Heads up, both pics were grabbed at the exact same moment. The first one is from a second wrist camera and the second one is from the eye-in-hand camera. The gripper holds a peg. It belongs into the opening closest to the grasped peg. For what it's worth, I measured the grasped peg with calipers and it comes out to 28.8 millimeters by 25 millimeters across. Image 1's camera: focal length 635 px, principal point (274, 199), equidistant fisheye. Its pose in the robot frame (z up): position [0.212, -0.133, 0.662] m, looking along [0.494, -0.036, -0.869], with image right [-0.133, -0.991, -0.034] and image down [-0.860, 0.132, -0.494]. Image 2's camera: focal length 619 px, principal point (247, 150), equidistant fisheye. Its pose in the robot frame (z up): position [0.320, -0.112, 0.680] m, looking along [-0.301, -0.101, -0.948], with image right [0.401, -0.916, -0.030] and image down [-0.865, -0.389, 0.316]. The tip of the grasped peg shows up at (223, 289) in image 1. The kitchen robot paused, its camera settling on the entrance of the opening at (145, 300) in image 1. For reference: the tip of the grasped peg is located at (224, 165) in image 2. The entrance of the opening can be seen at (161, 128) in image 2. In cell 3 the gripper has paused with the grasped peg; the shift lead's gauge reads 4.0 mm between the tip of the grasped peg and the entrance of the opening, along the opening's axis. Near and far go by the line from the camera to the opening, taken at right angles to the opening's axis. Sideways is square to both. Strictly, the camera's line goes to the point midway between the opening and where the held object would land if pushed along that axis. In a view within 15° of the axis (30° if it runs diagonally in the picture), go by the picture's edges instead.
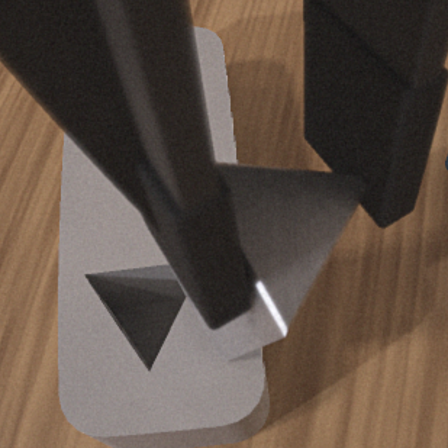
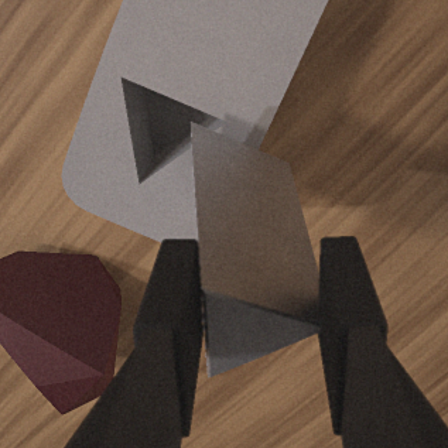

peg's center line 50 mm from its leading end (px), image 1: (277, 229)
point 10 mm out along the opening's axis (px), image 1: (135, 284)
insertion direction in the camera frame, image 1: [0.03, 0.49, 0.87]
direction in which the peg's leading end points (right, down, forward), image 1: [-0.24, 0.31, 0.92]
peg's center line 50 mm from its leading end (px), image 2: (246, 317)
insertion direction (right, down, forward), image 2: [0.03, -0.32, 0.95]
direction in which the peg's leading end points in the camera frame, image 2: [-0.11, -0.58, 0.81]
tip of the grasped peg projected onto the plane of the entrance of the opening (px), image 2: (225, 160)
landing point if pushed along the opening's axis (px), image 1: (224, 295)

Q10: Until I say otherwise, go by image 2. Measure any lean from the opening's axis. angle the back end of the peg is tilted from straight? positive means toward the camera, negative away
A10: -13.6°

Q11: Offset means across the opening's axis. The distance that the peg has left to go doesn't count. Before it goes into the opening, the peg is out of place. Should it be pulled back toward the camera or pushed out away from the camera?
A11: Pulled back

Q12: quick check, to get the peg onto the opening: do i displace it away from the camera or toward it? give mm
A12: toward the camera, 2.1 mm

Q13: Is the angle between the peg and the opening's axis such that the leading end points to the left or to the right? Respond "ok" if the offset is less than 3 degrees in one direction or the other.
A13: left

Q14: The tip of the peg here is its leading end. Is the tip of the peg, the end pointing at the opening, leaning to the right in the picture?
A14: No

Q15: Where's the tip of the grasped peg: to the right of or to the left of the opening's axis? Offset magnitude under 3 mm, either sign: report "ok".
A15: right

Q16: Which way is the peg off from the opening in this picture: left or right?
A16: right

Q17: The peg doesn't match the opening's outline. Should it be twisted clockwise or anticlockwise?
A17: anticlockwise

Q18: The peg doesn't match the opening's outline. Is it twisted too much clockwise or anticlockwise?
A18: clockwise

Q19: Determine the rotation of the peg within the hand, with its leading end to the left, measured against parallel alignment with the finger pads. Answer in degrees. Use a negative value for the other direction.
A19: 6.6

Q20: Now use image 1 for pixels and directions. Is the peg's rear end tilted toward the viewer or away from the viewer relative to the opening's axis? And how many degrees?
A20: toward, 16.7 degrees

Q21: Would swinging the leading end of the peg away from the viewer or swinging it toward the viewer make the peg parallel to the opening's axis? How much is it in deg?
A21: toward, 16.7 degrees
